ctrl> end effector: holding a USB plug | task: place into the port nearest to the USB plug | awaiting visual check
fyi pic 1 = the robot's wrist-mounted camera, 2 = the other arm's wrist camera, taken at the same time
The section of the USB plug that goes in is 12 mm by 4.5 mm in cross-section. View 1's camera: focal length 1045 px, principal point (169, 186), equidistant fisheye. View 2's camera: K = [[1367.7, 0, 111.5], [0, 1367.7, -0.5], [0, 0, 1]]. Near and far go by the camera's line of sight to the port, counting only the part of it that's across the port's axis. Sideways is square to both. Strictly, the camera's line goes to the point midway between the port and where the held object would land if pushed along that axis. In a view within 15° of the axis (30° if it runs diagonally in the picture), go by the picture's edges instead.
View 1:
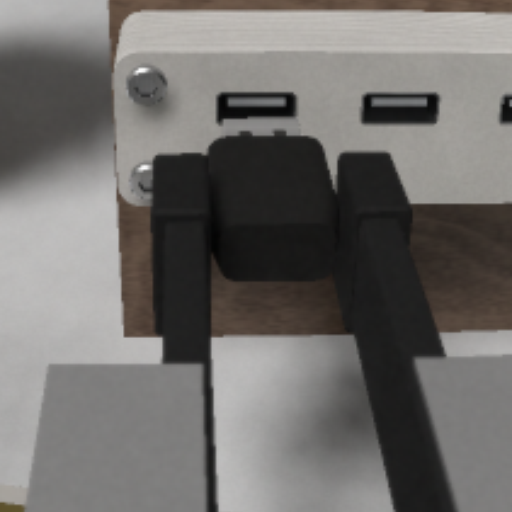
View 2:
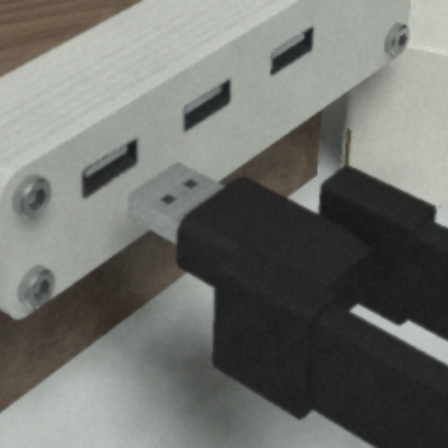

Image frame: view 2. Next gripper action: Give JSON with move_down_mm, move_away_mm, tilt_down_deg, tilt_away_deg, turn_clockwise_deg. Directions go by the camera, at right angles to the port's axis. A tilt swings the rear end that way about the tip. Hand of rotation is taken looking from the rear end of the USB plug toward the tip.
{"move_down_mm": 0.2, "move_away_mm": 0.2, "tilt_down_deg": 0, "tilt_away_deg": 0, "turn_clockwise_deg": 0}
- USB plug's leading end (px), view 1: (259, 130)
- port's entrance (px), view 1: (256, 109)
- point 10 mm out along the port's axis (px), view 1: (260, 134)
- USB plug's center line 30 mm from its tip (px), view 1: (274, 226)
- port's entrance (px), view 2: (110, 167)
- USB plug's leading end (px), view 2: (152, 188)
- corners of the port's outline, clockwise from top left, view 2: (82, 171), (137, 137), (137, 163), (83, 197)
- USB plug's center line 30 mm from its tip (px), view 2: (306, 272)
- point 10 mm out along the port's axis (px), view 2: (156, 192)
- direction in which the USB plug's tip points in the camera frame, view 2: [-0.73, -0.33, 0.60]
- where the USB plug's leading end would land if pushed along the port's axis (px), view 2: (110, 165)
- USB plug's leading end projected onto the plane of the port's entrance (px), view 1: (256, 107)
